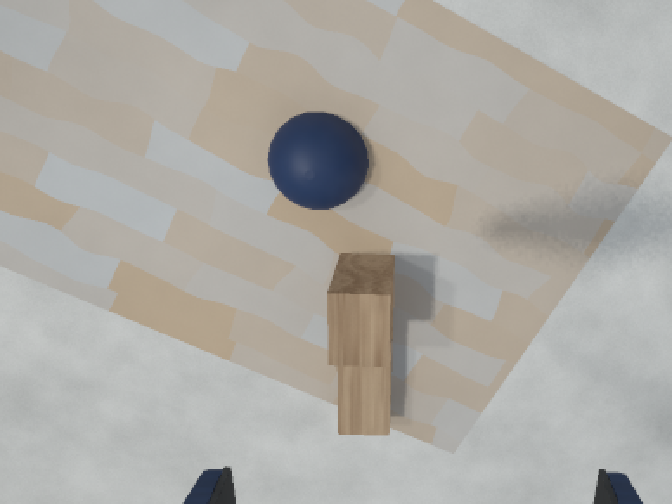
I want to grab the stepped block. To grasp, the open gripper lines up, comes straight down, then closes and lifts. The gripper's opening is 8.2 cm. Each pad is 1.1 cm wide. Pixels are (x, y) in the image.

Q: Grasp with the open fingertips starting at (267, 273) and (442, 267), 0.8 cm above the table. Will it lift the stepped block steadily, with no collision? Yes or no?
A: Yes
